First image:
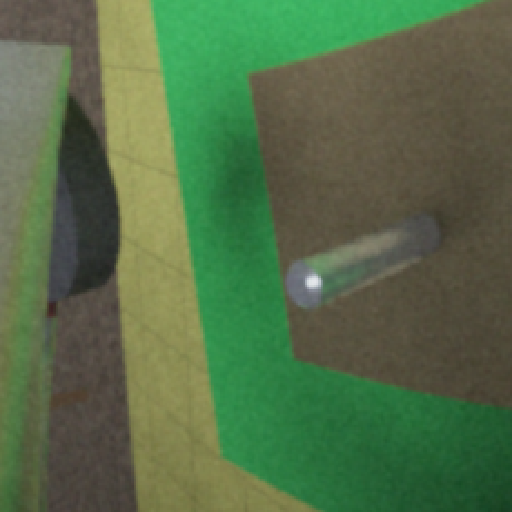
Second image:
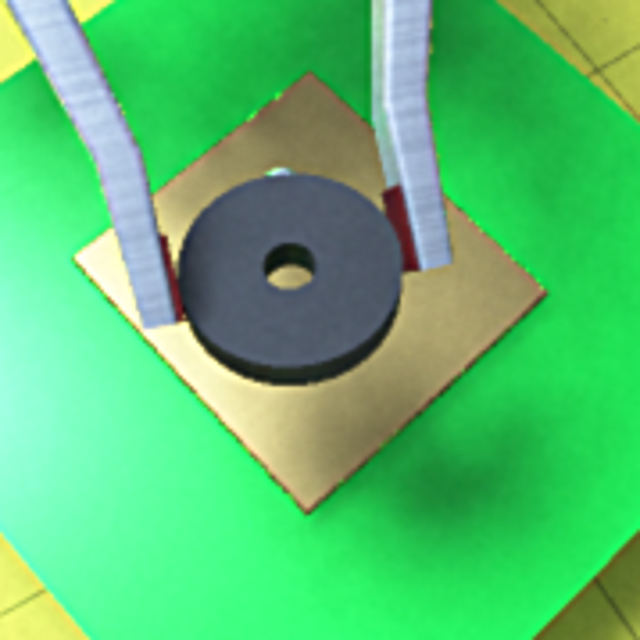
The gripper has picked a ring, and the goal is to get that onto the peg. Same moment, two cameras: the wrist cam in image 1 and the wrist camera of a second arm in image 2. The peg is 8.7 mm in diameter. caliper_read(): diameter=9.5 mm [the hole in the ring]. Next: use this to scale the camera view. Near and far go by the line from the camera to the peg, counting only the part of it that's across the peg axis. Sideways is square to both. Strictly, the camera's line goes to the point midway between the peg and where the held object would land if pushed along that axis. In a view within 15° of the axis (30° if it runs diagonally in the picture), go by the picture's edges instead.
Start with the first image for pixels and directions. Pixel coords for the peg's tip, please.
(297,287)
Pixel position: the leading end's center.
(62,186)
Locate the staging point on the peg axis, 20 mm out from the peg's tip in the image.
(188,324)
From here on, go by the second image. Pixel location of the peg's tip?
(282,183)
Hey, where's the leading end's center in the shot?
(291,288)
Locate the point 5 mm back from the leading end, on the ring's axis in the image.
(290,274)
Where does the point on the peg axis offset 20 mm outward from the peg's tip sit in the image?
(281,137)
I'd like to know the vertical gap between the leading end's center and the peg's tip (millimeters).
27.2 mm
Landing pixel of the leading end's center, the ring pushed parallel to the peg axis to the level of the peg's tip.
(291,339)
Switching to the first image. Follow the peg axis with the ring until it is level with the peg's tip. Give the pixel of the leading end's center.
(195,163)
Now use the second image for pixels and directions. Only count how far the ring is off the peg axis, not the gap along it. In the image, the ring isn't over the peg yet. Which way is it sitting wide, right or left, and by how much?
Right, 1.5 mm
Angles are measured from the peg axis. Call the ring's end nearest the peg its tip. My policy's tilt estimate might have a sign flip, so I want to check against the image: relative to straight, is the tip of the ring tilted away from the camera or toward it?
The tip is tilted toward the camera.
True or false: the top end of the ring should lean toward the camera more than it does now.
True
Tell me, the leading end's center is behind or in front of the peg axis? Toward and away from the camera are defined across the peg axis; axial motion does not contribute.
in front
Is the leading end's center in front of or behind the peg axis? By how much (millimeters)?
in front, 35.5 mm
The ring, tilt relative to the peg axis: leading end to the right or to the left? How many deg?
right, 2 degrees
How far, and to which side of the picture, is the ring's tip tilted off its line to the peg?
2° to the right
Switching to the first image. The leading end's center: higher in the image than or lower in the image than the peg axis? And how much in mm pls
higher, 27.7 mm
